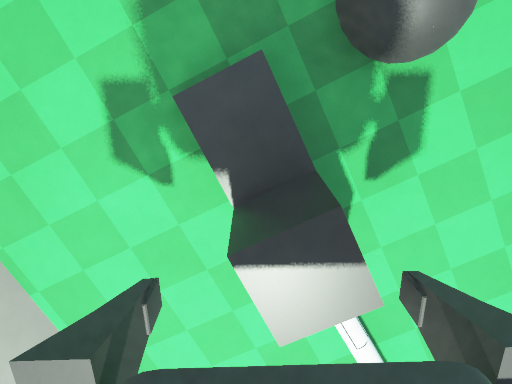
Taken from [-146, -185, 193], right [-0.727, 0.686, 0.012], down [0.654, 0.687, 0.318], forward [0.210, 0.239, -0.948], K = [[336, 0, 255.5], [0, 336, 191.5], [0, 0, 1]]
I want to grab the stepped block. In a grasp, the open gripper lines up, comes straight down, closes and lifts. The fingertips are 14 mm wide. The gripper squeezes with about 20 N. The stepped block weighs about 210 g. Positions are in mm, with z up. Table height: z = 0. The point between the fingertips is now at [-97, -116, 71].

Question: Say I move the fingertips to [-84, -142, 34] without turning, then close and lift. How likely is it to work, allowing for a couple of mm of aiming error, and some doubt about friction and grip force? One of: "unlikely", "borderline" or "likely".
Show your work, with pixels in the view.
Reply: Open fingertips: [123, 232] and [319, 227]
Their height above the table: 34 mm
Way in: a finger hits the stepped block at [339, 247].
Answer: unlikely
